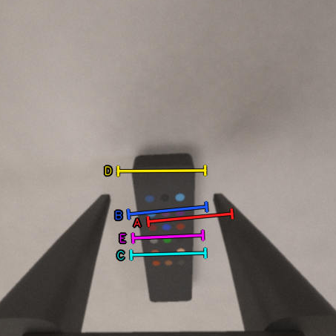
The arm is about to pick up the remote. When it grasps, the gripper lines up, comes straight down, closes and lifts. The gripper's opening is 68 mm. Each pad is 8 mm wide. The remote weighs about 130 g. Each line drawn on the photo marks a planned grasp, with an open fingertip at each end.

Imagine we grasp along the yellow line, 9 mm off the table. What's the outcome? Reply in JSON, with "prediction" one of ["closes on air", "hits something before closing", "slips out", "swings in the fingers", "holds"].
{"prediction": "holds"}
